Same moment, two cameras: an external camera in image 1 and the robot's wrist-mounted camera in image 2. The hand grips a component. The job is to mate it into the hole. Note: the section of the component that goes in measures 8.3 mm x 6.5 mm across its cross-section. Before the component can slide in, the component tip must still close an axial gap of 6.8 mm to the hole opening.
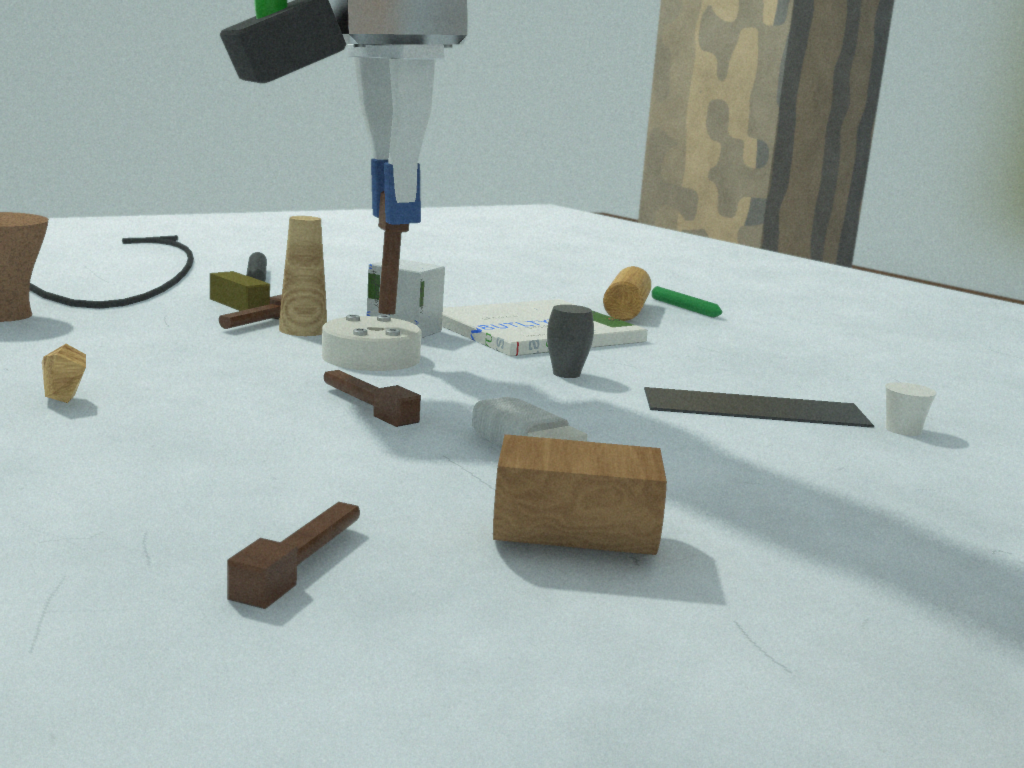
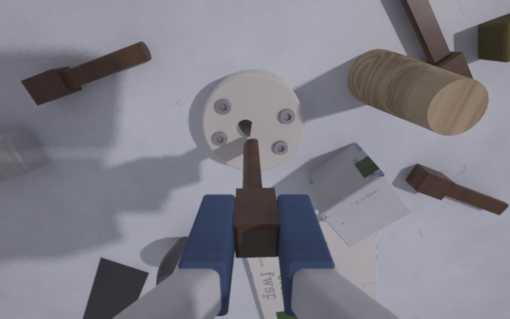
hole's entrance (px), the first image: [375, 328]
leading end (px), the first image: [386, 312]
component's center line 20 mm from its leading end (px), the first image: [389, 271]
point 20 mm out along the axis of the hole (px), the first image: [377, 287]
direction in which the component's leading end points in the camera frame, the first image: [-0.10, 0.97, 0.22]
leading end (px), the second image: [252, 146]
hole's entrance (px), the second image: [245, 128]
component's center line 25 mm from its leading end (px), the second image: [254, 176]
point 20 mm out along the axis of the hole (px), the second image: [243, 145]
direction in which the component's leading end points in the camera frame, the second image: [-0.03, -0.47, 0.88]
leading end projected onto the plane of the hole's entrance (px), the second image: [253, 141]
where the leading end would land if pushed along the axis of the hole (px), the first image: [386, 326]
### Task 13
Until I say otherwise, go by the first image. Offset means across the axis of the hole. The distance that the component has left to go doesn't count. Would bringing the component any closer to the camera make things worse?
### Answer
No
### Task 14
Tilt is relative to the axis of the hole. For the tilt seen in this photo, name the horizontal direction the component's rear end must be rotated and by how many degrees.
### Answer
Left, 2°
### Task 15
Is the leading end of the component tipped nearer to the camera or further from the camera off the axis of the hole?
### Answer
nearer
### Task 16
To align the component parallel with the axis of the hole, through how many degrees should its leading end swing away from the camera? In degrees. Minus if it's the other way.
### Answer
+3
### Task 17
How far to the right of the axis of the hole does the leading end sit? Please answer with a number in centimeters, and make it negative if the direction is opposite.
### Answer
+0.49
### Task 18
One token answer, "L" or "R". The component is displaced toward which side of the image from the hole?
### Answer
R
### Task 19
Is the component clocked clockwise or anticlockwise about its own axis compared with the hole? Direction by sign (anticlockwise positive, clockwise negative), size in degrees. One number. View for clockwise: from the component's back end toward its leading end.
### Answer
+9
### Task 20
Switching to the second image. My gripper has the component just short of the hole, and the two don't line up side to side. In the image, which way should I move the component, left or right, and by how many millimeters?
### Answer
Left, 4.0 mm
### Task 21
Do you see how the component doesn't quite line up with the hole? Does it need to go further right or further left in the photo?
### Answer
It needs to go further left.
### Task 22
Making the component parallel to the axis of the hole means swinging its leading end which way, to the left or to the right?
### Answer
right
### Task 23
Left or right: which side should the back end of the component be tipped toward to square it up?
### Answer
Left
